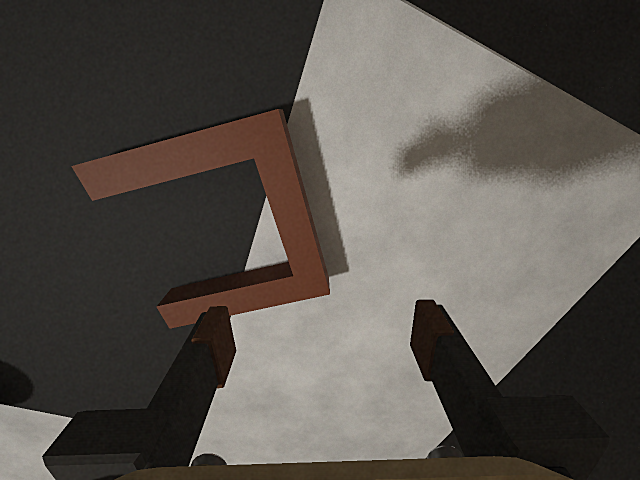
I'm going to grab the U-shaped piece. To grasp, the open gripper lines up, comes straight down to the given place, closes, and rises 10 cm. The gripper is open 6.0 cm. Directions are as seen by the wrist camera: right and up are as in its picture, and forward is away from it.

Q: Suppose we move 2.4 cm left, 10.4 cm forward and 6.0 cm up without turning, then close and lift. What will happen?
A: It's held firmly, and lifts cleanly.
